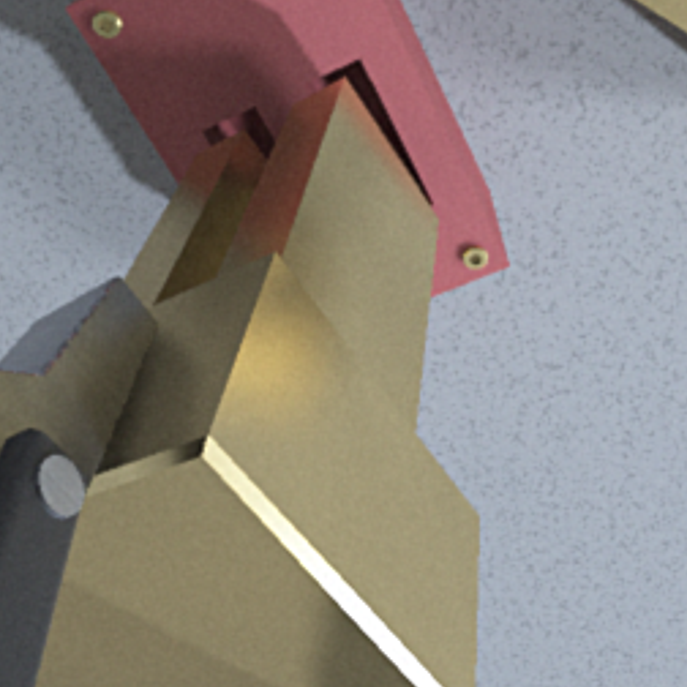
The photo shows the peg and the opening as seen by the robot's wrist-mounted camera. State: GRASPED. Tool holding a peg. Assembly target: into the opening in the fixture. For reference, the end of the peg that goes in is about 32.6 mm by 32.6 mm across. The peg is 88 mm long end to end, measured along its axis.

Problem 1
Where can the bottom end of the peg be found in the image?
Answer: [318, 186]
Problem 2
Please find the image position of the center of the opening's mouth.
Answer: [320, 168]
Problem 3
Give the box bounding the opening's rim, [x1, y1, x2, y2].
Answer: [211, 58, 426, 266]
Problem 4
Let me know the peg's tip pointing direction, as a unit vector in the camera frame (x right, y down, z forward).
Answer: [0.13, -0.52, 0.84]
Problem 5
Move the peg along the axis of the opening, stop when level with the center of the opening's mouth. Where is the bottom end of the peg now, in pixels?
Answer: [320, 168]
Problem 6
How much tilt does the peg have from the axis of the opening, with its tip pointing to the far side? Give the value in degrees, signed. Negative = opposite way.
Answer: -6.6
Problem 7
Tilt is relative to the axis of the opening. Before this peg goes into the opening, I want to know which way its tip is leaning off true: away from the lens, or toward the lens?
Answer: Toward the lens
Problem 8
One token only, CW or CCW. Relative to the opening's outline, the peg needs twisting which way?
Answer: CW
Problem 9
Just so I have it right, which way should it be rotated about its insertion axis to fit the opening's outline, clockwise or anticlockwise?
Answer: Clockwise
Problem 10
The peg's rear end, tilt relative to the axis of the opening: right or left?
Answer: Left
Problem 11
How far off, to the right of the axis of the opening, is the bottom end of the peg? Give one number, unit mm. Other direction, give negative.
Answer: 0.0
